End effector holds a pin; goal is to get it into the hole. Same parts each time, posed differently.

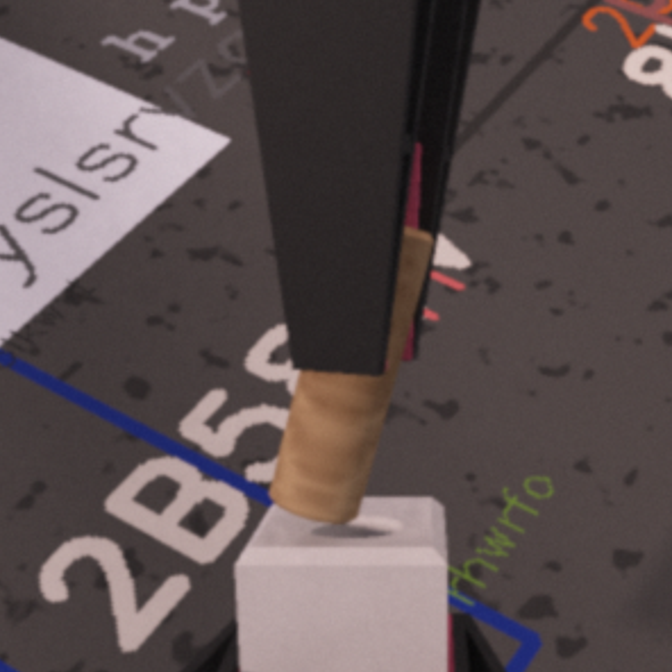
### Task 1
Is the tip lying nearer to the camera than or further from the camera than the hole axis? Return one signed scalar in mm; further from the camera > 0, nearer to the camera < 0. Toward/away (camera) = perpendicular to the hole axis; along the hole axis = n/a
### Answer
-6.2

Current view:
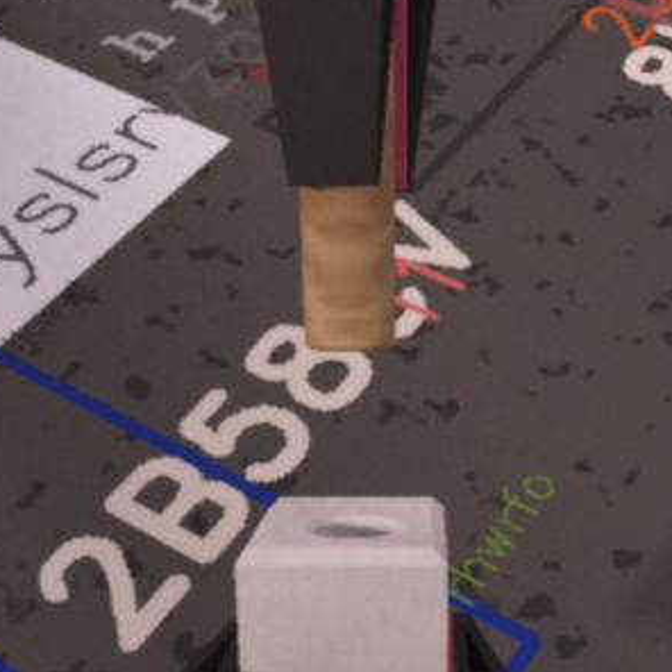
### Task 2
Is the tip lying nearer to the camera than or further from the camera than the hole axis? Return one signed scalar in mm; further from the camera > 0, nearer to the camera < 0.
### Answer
0.0

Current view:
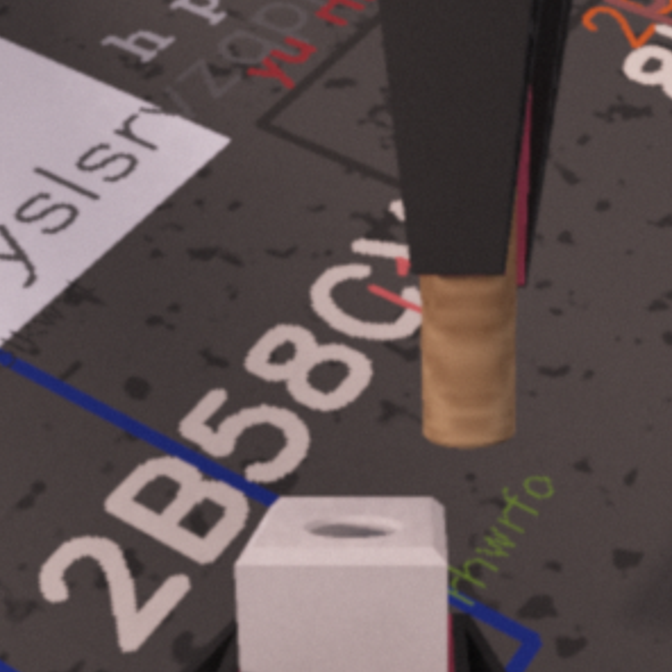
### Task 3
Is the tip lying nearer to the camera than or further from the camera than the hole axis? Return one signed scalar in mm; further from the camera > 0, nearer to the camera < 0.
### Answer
-3.9

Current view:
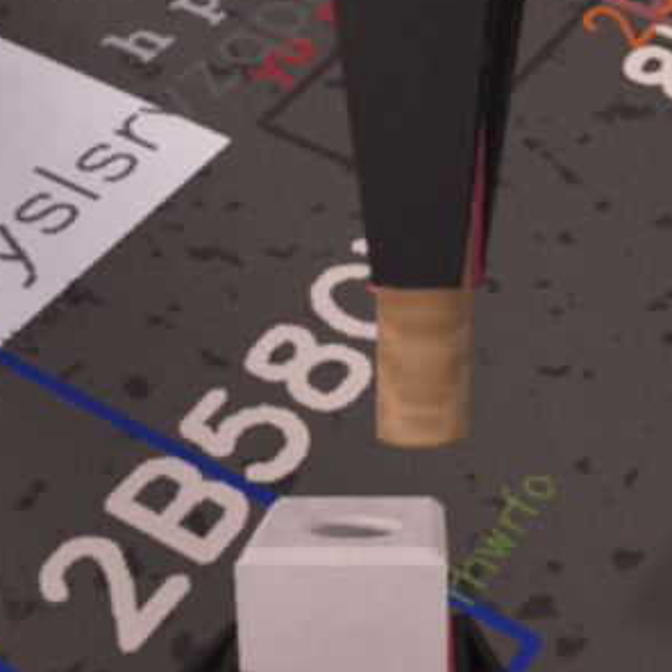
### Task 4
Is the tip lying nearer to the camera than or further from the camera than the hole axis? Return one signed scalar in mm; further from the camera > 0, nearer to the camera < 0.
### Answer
-2.3

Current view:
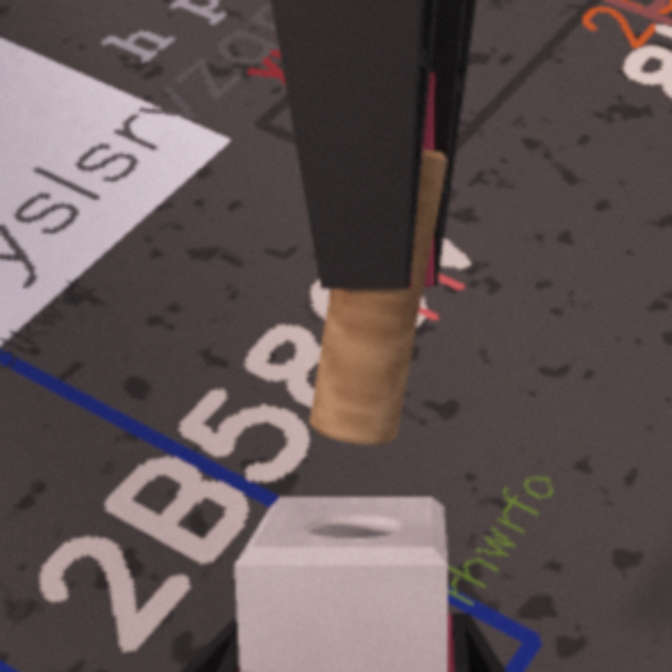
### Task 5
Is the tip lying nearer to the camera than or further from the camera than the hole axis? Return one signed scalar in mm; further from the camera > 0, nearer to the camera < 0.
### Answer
2.2

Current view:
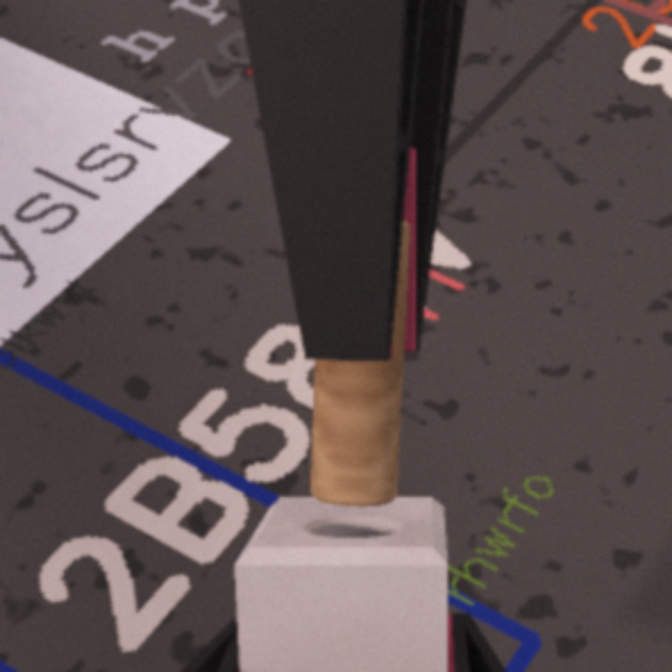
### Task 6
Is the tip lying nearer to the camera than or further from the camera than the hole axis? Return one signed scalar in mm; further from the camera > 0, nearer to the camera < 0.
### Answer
2.5

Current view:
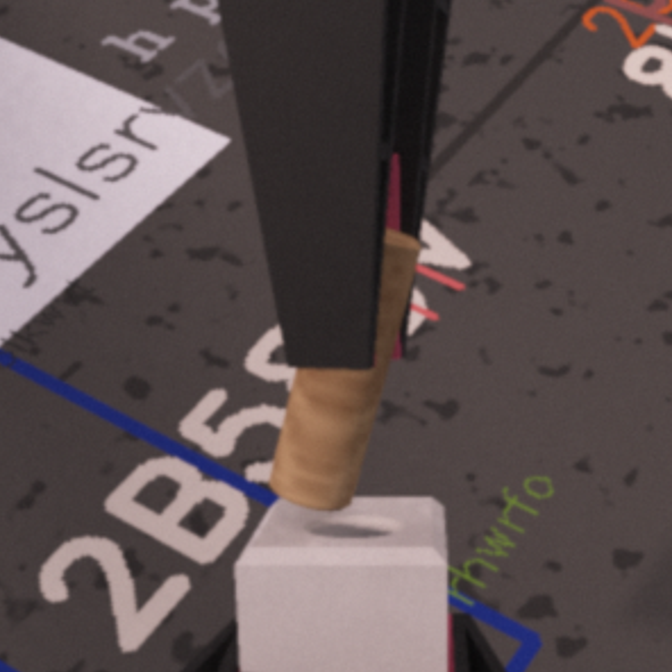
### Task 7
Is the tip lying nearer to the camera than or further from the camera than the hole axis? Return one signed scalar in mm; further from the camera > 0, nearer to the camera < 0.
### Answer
4.7

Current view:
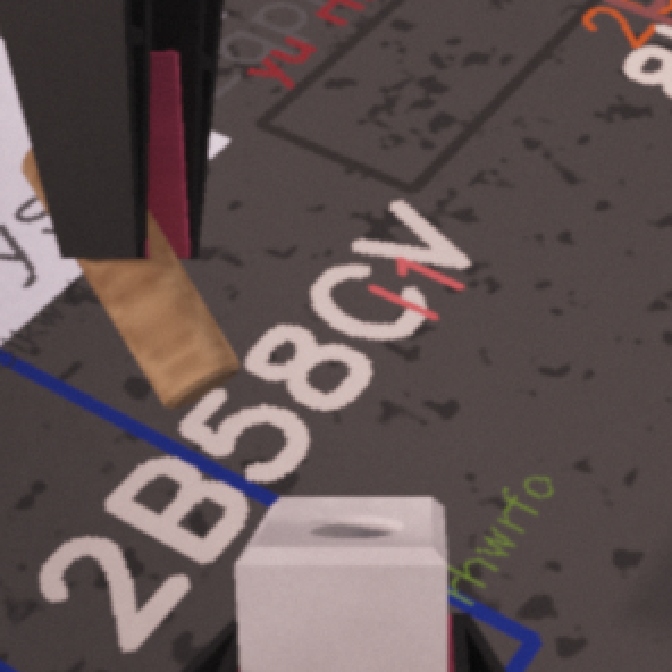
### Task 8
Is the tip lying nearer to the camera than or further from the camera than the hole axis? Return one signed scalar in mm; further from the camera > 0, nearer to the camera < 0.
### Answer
7.8
